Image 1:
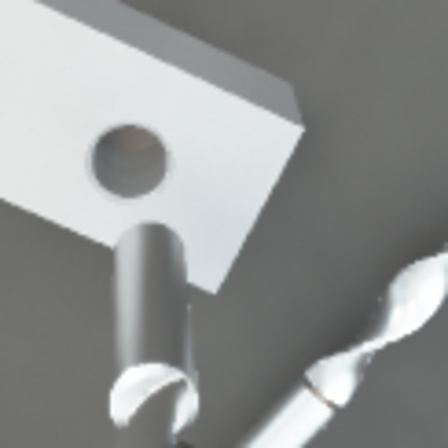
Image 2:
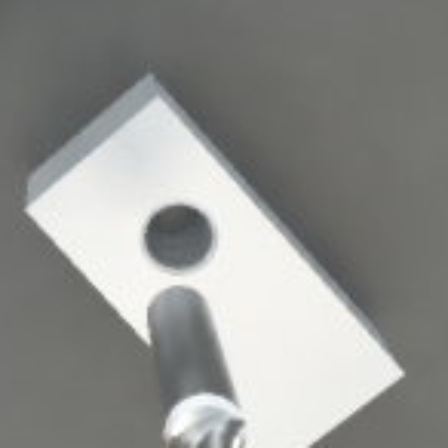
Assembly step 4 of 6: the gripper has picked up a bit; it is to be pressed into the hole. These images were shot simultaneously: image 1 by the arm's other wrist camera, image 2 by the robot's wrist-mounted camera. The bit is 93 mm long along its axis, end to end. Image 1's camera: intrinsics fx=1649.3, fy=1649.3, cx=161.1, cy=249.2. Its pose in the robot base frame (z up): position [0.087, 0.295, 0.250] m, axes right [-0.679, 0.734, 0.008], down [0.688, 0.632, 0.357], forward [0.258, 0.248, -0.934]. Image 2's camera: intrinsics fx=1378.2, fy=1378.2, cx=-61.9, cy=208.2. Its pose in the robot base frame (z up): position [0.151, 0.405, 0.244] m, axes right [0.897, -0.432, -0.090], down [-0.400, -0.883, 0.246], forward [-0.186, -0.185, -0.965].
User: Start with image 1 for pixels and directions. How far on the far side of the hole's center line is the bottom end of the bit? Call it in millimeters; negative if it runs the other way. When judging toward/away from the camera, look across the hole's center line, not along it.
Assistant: -1.2
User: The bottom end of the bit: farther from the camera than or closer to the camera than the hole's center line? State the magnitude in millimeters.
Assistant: closer, 1.2 mm
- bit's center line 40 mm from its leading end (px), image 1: (153, 400)
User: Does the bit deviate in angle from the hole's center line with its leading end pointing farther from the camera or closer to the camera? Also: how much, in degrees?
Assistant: 0°
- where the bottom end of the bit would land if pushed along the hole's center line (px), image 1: (149, 156)
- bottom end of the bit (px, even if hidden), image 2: (178, 314)
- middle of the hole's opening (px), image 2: (179, 238)
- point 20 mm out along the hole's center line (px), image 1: (128, 210)
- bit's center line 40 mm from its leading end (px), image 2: (205, 429)
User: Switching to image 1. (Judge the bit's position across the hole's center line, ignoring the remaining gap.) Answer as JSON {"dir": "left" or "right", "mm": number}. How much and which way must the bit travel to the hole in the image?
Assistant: {"dir": "left", "mm": 2.8}
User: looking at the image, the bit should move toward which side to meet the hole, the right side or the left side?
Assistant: the left side
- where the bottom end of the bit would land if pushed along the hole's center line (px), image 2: (160, 238)
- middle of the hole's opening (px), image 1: (129, 163)
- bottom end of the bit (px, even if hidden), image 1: (149, 253)
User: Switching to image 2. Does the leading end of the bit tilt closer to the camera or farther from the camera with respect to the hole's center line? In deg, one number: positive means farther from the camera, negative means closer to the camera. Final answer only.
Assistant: 1
